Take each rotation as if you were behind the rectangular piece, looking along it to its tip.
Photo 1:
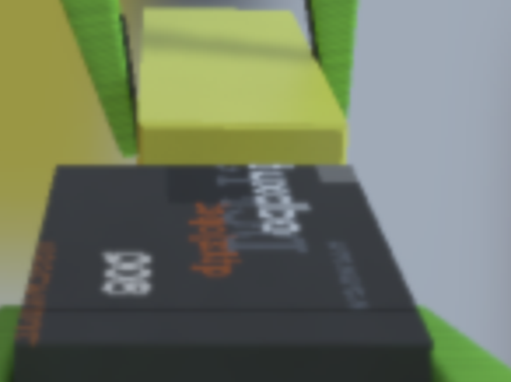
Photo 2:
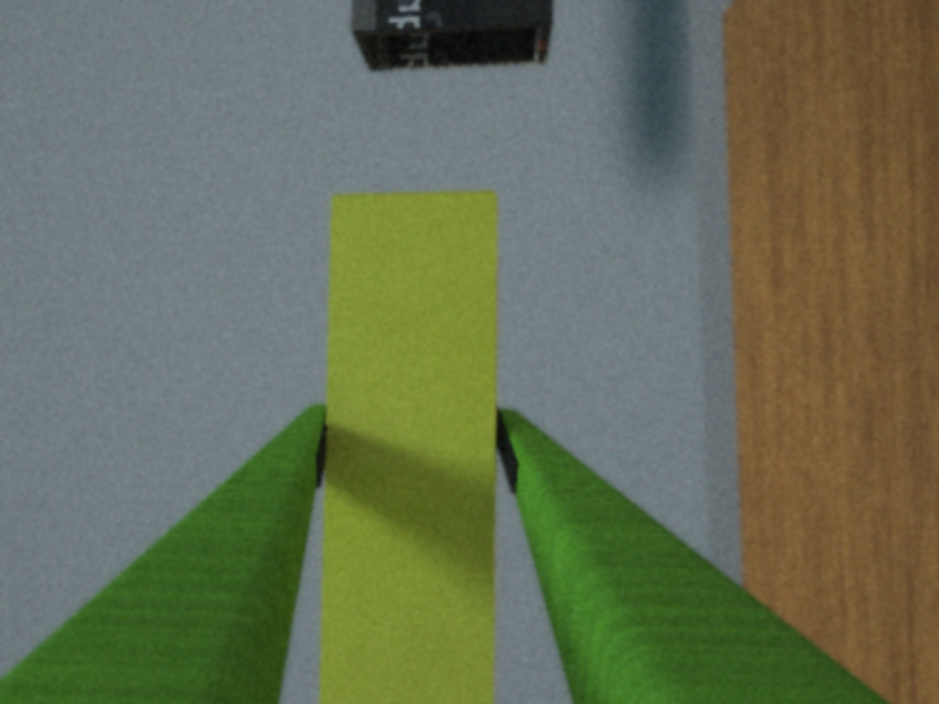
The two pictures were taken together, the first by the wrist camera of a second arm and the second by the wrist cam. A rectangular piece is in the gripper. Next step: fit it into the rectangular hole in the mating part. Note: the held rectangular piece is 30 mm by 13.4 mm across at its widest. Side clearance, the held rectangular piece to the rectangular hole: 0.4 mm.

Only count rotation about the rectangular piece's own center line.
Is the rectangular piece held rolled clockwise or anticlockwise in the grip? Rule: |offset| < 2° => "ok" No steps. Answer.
Anticlockwise
